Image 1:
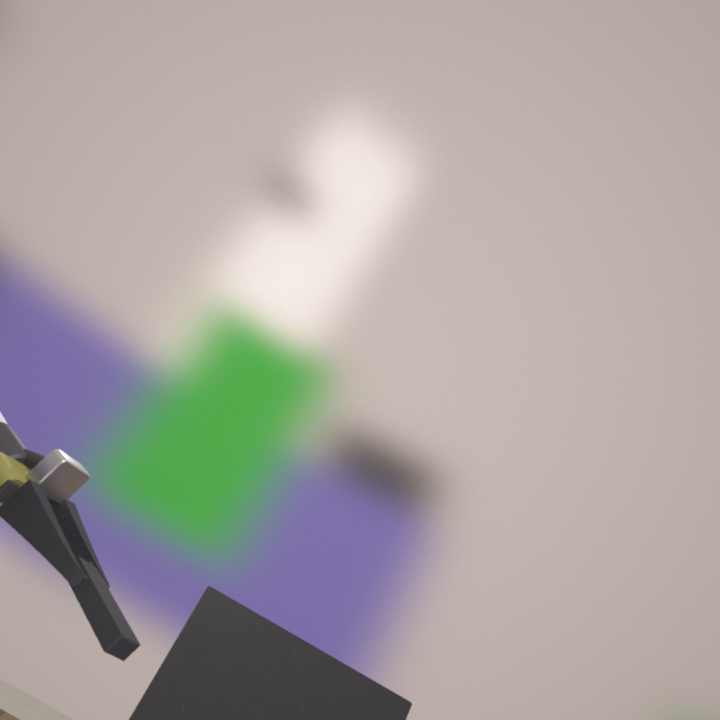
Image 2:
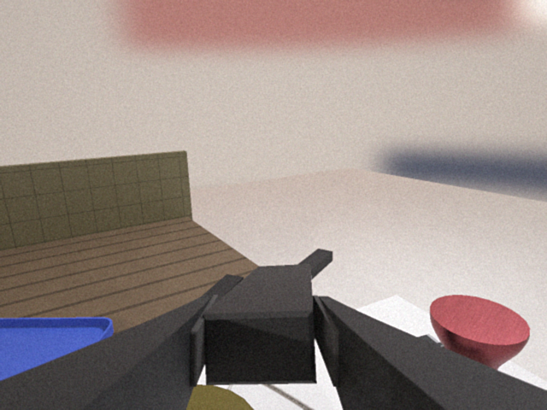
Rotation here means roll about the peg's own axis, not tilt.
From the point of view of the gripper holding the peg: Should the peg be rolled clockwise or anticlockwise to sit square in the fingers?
clockwise
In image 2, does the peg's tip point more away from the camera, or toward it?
away
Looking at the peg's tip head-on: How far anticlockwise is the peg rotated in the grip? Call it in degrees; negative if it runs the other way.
-3.8
